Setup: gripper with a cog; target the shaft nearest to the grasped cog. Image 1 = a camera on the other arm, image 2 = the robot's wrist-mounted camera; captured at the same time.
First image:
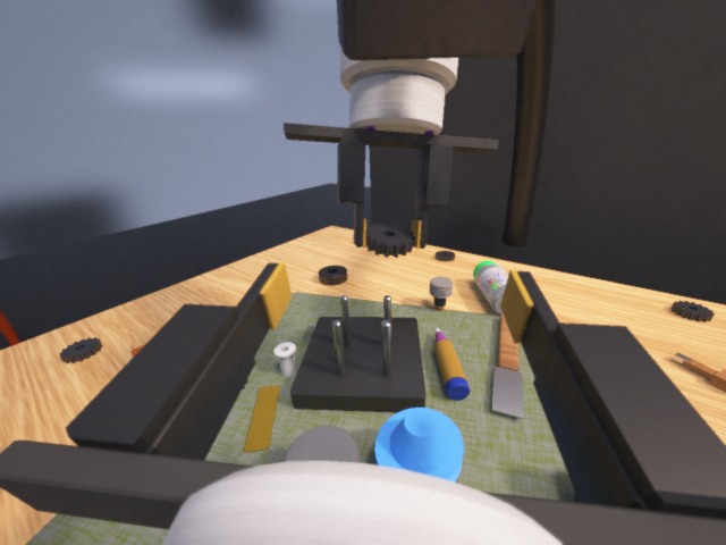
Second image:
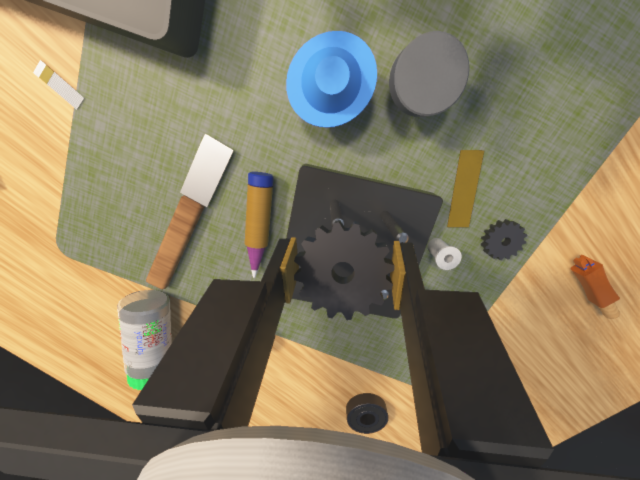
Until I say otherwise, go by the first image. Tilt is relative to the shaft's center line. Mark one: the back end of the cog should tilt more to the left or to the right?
left
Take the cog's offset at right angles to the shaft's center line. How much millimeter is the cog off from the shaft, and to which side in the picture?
1.9 mm to the right
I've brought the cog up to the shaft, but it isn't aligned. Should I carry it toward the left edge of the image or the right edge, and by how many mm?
The left edge, 1.9 mm
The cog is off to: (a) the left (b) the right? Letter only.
b
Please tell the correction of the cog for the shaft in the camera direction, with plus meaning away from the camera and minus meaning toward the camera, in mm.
+4.0 mm
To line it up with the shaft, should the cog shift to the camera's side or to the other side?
the other side
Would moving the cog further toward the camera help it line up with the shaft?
No
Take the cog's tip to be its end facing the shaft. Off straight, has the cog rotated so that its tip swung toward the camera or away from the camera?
Away from the camera
